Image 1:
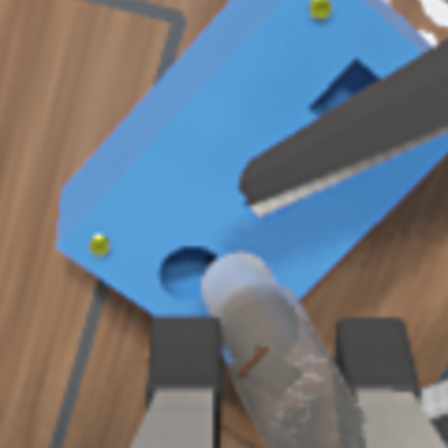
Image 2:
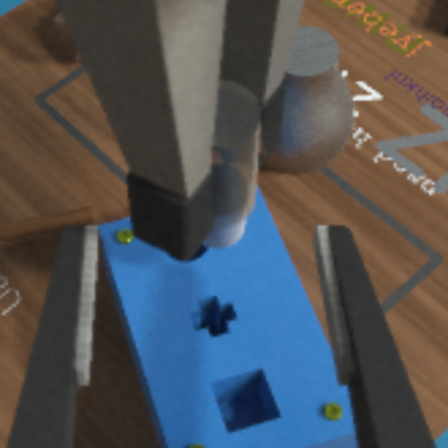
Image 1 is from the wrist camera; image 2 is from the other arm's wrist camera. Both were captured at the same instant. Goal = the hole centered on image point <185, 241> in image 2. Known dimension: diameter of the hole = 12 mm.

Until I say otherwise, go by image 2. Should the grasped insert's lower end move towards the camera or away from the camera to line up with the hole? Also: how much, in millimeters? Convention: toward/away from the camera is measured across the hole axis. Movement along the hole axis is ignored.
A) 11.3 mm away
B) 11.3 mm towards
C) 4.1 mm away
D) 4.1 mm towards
A

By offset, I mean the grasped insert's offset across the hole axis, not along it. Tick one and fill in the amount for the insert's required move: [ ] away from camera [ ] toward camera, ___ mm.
Away from camera, 11.3 mm

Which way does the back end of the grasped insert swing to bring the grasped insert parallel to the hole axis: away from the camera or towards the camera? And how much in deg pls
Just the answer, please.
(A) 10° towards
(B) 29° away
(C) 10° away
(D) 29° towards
C

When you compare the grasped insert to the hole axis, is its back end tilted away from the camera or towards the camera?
towards
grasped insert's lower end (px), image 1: [235, 283]
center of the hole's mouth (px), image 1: [191, 273]
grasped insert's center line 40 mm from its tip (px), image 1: [306, 416]
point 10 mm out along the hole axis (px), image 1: [194, 302]
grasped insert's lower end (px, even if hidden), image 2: [217, 224]
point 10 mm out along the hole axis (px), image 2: [184, 218]
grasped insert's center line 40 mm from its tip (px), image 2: [221, 130]
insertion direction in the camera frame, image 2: [0.04, 0.53, 0.85]
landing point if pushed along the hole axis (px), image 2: [216, 280]
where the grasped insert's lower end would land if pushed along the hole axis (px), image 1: [223, 214]

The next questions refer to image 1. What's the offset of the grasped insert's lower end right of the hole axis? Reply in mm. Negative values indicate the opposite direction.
+7.3

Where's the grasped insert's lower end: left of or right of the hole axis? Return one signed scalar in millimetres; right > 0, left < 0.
+7.3
